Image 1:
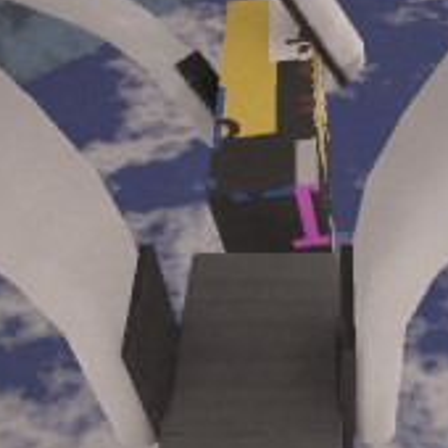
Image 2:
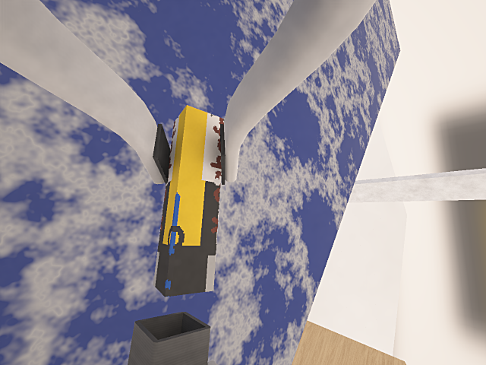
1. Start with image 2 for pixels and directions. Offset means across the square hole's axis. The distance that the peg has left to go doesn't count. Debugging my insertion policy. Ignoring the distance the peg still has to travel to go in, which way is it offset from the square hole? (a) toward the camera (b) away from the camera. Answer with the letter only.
a

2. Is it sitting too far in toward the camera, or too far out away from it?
Too far in toward the camera

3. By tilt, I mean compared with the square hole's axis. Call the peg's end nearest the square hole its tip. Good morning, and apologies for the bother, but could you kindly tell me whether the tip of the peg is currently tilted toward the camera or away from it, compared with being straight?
Away

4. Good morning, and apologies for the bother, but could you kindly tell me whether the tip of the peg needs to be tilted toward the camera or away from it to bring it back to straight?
Toward

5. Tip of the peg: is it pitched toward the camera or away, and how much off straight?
Away, 2°

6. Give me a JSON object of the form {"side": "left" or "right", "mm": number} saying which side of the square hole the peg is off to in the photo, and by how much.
{"side": "right", "mm": 1.5}

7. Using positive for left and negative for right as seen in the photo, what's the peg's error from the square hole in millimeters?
-1.5 mm

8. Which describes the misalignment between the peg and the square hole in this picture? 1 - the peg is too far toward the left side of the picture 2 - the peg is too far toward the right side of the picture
2
